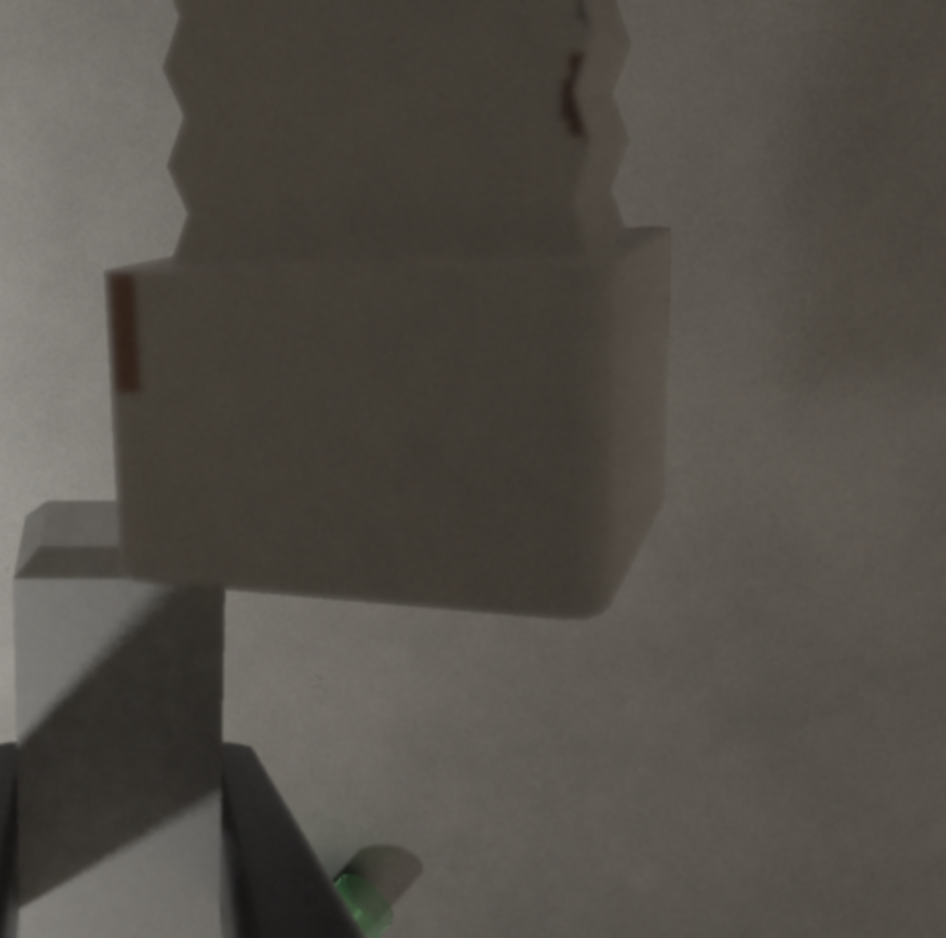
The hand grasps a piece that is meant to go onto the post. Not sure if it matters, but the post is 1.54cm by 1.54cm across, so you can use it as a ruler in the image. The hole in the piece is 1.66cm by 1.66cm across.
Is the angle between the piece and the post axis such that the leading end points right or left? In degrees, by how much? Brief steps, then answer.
Leading end at (405, 537)
20 mm back along its center line: (401, 191)
If it were straight, that would be at (424, 192)
The difference has a component of 20.5 px left
At about 18.25 px/mm, that's 20.5 / 18.25 = 1.1 mm
Its rear end leans asin(1.1 / 20) = 3° that way, so its leading end points right
So: right, 3°

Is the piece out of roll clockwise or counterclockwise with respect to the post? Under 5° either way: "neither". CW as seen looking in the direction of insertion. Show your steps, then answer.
Across its leading end, its midline runs from (200, 523) to (639, 552)
Matched to the post, that would run from (183, 548) to (629, 525)
So it's rolled about 26° clockwise
So: clockwise

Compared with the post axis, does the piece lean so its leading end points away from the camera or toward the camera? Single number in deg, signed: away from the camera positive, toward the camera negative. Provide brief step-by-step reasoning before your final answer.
If it were straight, the piece would be seen about 72° from end-on
It's seen about 75° from end-on
Its rear end leans 75 - 72 = 3° away from the camera, so its leading end points toward the camera
So: -3

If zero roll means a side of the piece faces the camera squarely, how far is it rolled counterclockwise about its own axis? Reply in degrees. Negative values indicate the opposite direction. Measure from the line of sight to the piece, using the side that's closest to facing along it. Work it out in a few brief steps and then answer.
Across its leading end, its midline runs from (200, 523) to (639, 552)
Square to the camera, that would run from (185, 537) to (639, 536)
So it's rolled about 16° clockwise
So: -16

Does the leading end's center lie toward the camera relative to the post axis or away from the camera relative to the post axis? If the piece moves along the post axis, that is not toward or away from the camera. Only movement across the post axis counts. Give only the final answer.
toward

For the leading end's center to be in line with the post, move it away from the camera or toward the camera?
away
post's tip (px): (119, 522)
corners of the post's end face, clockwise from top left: (47, 500), (190, 500), (198, 545), (40, 545)
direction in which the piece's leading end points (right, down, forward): [0.05, 0.98, 0.21]
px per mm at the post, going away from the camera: 4.0
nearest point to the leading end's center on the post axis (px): (118, 428)
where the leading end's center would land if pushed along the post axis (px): (399, 654)
